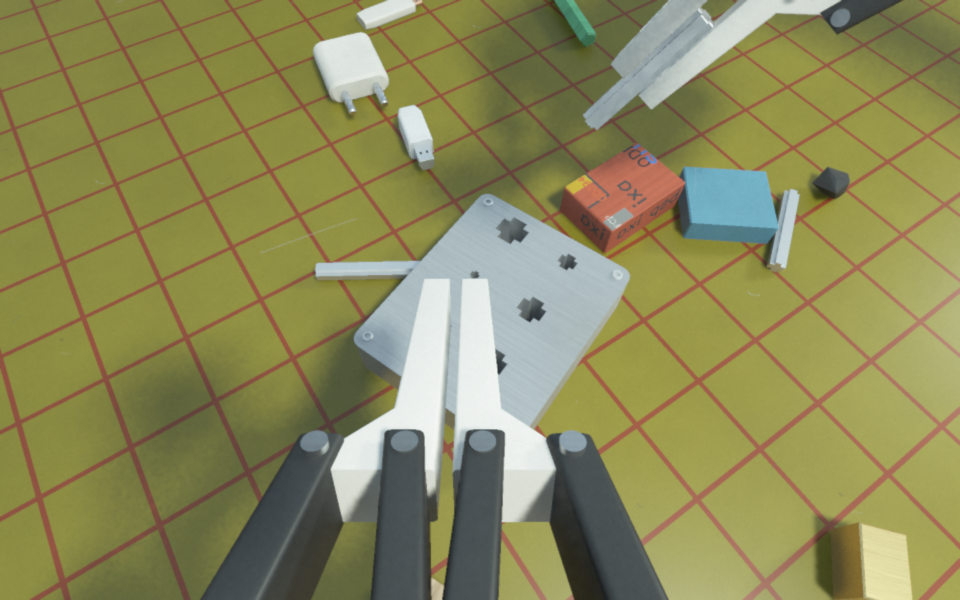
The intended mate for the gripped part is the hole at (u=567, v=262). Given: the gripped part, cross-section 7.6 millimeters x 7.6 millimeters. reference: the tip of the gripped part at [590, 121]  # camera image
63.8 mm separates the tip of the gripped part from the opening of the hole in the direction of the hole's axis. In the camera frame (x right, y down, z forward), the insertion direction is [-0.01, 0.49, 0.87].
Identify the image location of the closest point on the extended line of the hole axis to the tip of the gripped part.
[593, 162]

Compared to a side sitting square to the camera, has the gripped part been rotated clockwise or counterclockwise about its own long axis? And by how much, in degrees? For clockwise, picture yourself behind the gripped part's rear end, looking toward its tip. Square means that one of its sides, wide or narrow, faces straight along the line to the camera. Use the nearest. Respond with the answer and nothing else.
counterclockwise, 6 deg

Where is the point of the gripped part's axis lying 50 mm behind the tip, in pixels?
[705, 16]

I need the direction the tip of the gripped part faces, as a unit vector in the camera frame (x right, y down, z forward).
[-0.58, 0.43, 0.69]

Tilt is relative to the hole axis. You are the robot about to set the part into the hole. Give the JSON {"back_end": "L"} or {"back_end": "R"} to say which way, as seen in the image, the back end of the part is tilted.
{"back_end": "R"}

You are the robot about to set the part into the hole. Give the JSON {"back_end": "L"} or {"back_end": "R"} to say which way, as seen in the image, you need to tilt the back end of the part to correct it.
{"back_end": "L"}

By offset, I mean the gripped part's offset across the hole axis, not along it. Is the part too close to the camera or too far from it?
Too far

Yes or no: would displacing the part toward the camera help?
Yes

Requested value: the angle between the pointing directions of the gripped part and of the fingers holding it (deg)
0 deg

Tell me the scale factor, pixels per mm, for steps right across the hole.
2.2

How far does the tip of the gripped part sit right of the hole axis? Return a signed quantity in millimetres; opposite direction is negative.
-4.6

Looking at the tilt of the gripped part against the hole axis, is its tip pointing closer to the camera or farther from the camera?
closer

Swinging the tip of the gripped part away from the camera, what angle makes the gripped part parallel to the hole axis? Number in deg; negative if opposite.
13

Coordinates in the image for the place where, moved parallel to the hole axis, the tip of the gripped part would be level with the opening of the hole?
[566, 225]
